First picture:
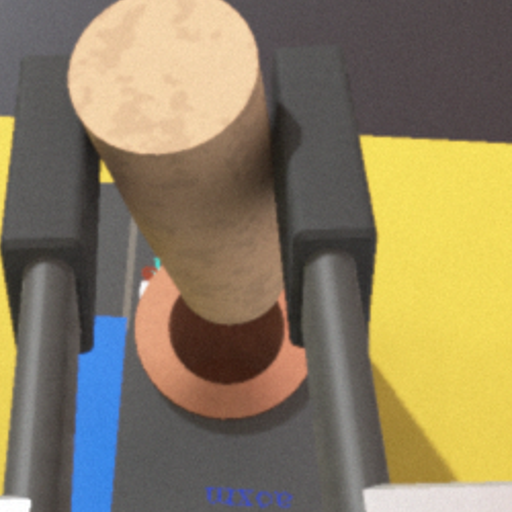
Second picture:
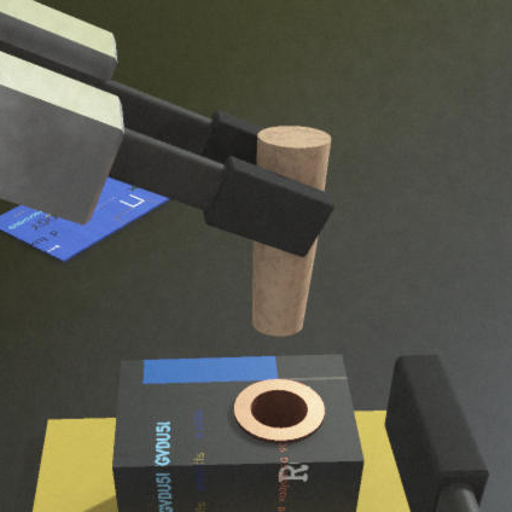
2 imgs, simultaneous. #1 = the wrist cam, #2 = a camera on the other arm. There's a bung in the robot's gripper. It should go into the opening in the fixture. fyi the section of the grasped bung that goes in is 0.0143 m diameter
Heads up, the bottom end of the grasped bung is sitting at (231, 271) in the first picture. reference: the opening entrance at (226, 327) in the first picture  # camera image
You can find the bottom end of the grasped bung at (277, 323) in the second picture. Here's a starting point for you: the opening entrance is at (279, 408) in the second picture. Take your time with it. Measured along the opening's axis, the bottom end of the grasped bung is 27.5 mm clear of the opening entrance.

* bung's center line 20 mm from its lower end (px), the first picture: (205, 194)
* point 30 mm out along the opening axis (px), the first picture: (231, 250)
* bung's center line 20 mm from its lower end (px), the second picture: (284, 244)
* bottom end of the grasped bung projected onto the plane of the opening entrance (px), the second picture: (273, 409)
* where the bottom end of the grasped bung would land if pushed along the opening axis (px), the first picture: (227, 339)

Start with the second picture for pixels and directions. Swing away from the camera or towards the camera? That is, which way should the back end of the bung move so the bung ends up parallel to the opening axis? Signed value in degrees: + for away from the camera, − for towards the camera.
-9

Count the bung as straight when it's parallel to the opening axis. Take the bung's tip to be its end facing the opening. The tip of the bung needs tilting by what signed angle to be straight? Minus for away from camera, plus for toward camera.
-9°

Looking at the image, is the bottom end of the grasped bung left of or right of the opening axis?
left

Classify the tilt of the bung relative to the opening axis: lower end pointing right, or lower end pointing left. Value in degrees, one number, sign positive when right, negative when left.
-2
